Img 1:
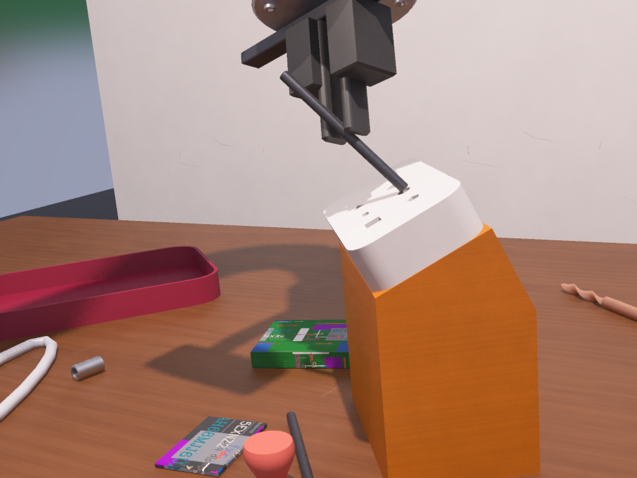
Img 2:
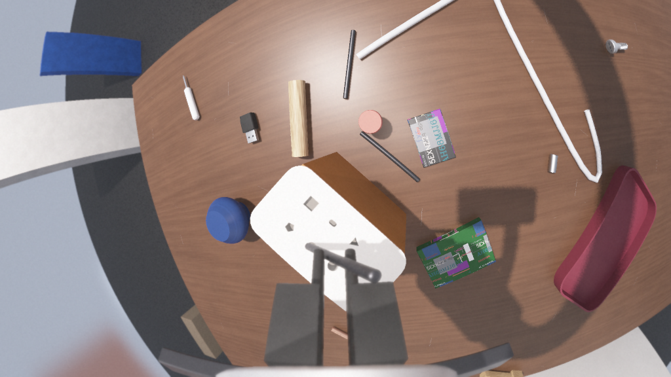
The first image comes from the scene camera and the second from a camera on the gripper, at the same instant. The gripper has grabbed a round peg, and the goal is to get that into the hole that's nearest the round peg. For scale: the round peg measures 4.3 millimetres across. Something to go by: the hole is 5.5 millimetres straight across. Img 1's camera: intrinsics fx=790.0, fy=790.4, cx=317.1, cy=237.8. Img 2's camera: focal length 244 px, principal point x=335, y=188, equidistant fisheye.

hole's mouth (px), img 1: x=403, y=191
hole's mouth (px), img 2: x=311, y=246
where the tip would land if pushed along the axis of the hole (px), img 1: x=406, y=190
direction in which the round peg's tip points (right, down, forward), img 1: [0.72, 0.69, -0.07]
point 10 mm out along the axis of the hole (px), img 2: x=309, y=249
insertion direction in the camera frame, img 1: [0.50, 0.83, 0.25]
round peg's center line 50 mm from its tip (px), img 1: x=312, y=102
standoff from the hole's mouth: 0.8 mm
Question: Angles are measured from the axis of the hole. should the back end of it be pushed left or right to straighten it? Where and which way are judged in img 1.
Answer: right
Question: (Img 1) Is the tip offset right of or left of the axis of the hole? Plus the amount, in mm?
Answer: right, 0.8 mm
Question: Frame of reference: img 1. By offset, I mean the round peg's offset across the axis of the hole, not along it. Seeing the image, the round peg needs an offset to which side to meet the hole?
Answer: The left
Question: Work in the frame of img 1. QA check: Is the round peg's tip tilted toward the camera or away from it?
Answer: The tip is tilted 16° toward the camera.
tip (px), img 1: x=405, y=188
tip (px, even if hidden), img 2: x=308, y=246
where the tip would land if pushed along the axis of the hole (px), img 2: x=308, y=246
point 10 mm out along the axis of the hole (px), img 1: x=391, y=169
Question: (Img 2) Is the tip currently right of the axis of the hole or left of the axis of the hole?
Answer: left
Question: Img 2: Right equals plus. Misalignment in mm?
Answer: -1.5 mm
